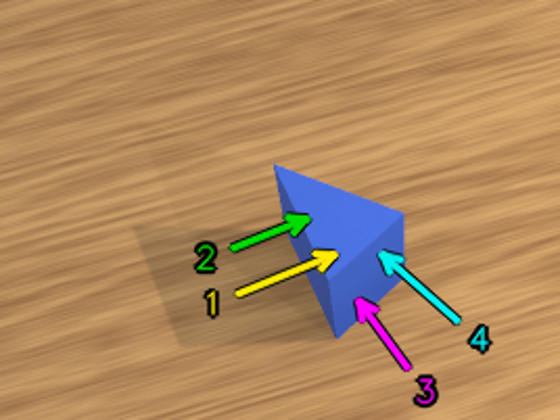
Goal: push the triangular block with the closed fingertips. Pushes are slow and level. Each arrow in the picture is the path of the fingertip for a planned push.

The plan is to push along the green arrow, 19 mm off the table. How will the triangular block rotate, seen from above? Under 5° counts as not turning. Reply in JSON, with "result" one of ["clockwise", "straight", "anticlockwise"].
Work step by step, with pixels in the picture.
The push goes from (233, 248) to (306, 219).
In the picture, it goes mostly right.
The center of mass is at (338, 251). Projected to the push's height, it's at (339, 255).
The push's line passes above the center of mass.
Pushing right, above the center of mass, turns it clockwise.
Answer: {"result": "clockwise"}
